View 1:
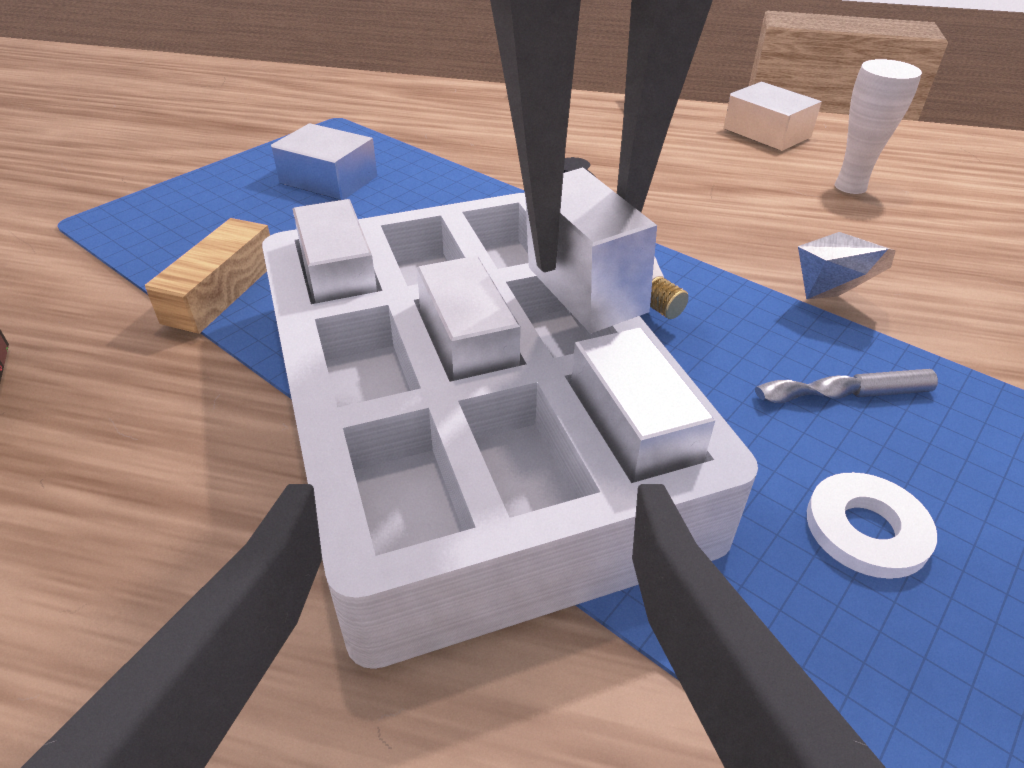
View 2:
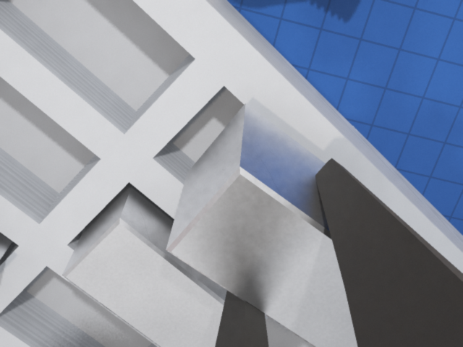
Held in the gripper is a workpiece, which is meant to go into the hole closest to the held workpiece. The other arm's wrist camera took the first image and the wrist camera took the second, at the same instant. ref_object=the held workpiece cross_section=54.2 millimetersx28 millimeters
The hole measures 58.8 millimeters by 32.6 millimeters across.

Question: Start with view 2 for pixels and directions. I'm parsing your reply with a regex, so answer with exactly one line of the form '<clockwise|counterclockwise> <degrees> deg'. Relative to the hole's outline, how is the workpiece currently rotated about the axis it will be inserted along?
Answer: counterclockwise 6 deg
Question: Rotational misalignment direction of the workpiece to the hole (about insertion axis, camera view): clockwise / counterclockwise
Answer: counterclockwise
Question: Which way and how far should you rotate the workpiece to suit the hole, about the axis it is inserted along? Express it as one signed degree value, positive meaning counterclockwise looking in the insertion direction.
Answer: -6°
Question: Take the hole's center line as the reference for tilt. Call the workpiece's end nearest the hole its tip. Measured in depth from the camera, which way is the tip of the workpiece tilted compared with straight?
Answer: Toward the camera
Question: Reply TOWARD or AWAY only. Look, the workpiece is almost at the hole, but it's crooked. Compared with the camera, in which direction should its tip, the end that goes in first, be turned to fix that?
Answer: AWAY
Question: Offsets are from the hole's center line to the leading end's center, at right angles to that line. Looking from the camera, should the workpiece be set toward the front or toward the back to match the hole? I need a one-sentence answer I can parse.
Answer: It should be set toward the back.
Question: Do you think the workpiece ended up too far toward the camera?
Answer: Yes
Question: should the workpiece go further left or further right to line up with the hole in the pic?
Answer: further left
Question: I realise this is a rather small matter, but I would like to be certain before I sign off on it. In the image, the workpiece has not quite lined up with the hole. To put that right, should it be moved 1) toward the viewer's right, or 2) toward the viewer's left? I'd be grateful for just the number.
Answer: 2
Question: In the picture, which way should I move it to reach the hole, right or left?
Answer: left
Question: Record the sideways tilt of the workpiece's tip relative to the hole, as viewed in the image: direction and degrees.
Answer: Right, 3°
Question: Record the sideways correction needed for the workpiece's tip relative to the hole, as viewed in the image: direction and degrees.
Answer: Left, 3°
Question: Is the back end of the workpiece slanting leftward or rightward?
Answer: It slants leftward.
